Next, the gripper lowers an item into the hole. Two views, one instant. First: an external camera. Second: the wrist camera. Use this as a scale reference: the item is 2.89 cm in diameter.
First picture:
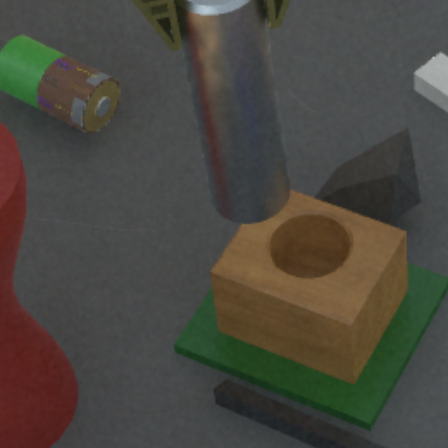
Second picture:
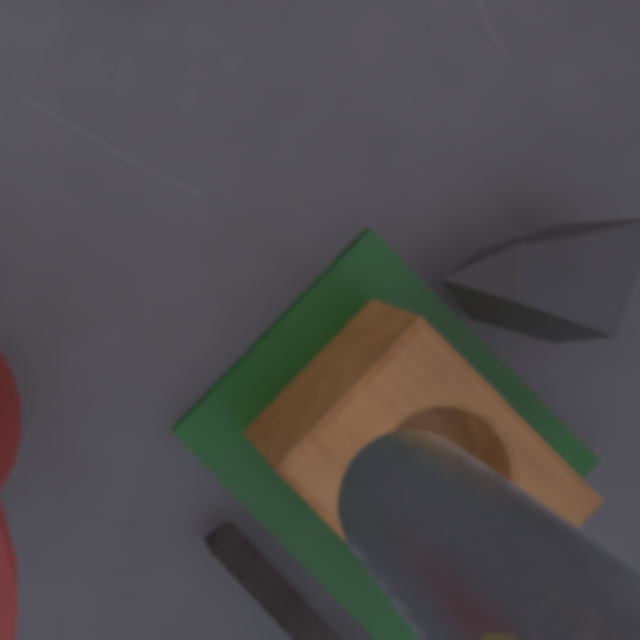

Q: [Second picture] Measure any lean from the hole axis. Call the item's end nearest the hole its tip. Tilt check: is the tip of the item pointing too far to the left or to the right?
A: right

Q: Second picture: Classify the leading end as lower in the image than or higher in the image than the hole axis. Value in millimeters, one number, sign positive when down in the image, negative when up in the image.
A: -3.4

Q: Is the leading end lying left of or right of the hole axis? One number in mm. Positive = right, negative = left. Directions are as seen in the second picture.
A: -19.3

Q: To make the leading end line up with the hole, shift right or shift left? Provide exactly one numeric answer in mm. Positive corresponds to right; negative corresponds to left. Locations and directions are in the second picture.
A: 19.3
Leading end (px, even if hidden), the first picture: (251, 195)
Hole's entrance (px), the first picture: (309, 243)
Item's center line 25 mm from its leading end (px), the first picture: (243, 150)
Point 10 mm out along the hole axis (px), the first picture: (308, 226)
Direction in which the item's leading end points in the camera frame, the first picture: [0.07, 0.69, 0.72]
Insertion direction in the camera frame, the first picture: [0.03, 0.70, 0.71]
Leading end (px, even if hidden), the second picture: (408, 502)
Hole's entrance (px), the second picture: (447, 476)
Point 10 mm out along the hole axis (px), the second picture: (463, 488)
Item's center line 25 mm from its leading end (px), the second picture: (451, 542)
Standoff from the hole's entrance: 32.4 mm
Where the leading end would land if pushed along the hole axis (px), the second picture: (361, 462)
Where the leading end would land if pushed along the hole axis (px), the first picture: (257, 251)
